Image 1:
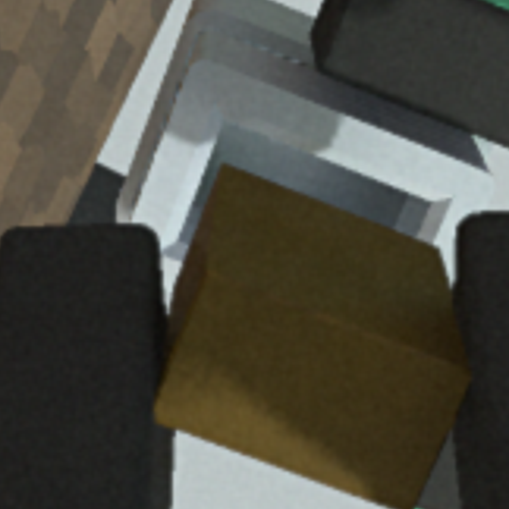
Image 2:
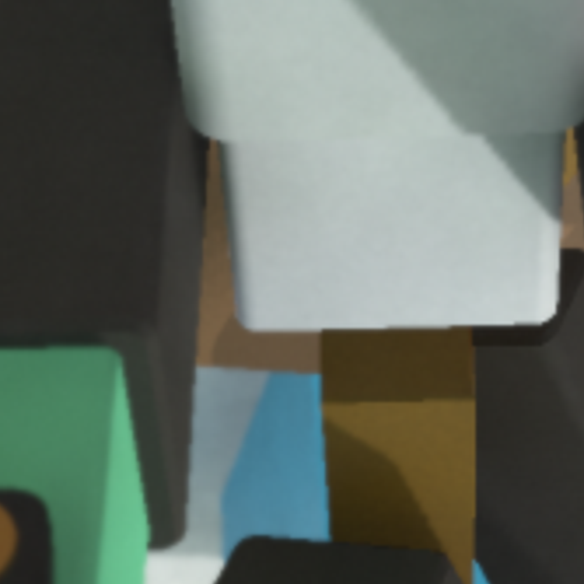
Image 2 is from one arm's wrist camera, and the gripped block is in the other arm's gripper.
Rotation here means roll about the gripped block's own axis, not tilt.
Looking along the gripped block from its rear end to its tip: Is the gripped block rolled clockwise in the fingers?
Yes
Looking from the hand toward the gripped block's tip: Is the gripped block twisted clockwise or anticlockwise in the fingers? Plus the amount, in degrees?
23.7° clockwise
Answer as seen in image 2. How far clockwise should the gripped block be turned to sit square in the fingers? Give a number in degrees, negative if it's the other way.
23.7
